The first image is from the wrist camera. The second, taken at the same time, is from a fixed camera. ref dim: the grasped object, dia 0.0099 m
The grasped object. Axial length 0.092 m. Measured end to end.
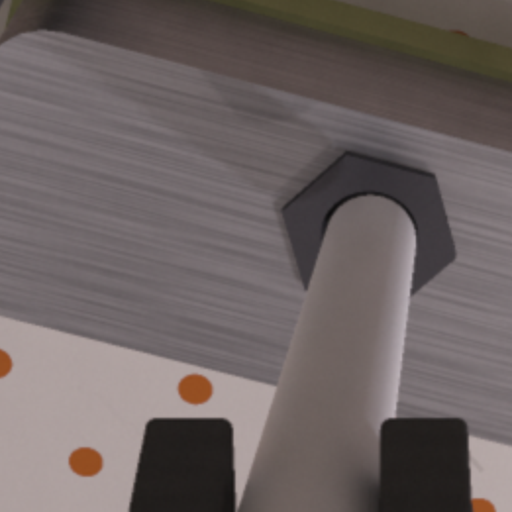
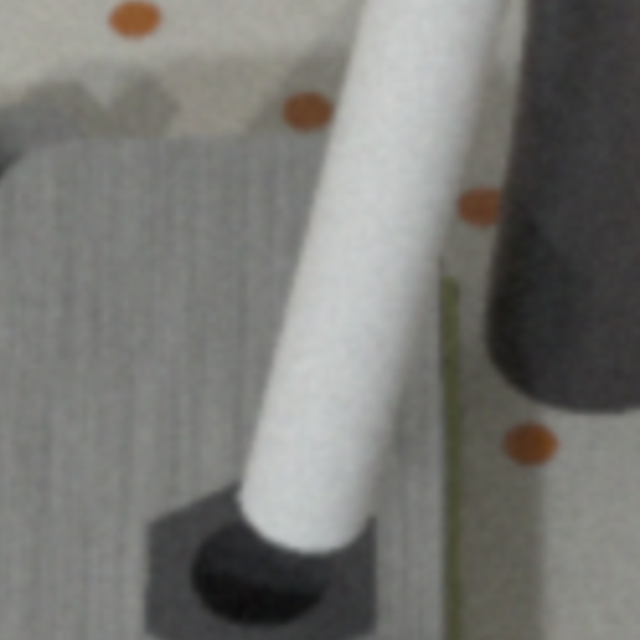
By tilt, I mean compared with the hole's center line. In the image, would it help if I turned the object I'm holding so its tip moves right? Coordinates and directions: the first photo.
No
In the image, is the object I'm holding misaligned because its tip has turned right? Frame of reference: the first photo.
Yes
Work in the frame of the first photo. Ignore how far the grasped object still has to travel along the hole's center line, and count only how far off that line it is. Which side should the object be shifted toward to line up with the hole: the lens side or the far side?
the far side
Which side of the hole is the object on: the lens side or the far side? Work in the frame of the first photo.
the lens side
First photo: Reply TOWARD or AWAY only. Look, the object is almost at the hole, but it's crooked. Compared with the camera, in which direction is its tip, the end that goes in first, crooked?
AWAY
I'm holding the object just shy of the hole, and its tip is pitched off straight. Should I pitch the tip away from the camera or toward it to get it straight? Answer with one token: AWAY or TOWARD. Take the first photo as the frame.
TOWARD
